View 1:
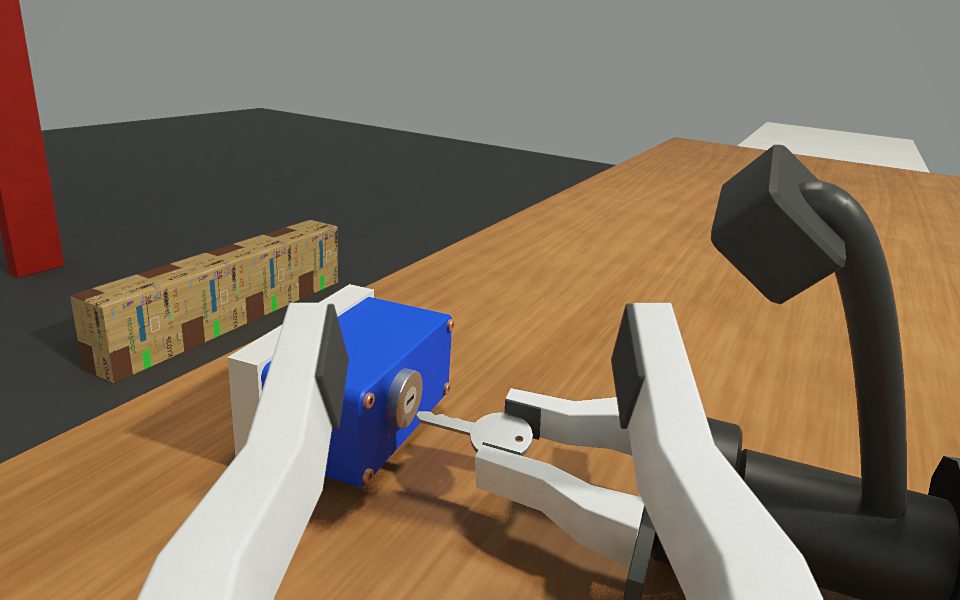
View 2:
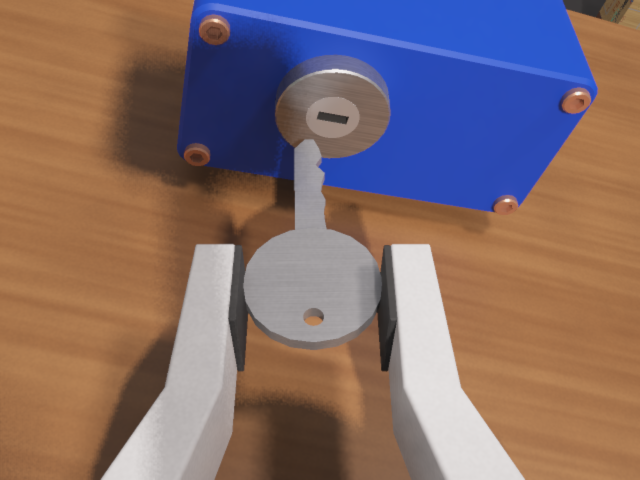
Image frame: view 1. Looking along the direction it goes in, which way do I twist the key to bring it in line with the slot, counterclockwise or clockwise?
Twist it 13° clockwise.
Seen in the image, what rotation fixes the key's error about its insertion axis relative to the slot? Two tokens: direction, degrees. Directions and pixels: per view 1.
clockwise 13
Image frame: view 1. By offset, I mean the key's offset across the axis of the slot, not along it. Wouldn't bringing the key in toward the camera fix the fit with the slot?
No
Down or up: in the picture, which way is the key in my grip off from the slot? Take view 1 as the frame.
down
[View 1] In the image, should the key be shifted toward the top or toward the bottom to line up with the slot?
Toward the top
